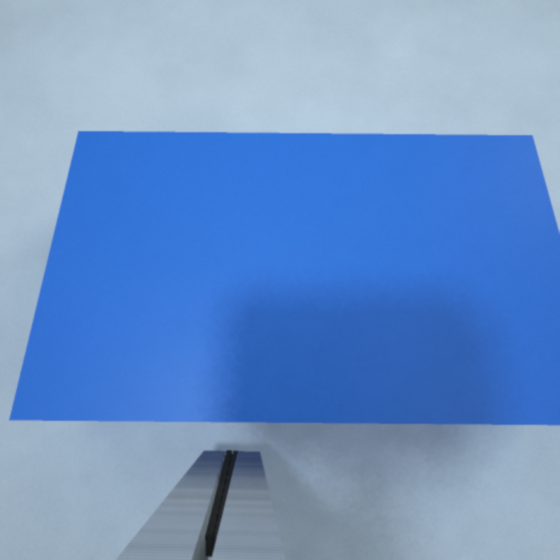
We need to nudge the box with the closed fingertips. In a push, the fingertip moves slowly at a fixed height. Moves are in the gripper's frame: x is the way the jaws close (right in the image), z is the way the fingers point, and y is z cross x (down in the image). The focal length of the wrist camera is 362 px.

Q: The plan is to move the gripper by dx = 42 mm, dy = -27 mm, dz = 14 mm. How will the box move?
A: It slides, and turns counterclockwise by about 15° (seen from above).
